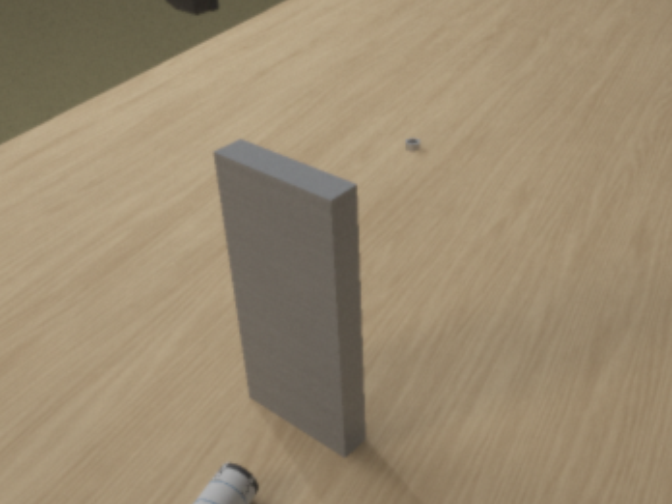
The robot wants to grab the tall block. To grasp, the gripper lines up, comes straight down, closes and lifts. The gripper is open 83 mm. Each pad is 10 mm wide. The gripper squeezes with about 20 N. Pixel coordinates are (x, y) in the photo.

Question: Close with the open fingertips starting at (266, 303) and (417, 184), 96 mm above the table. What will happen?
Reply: It's held firmly, and lifts cleanly.
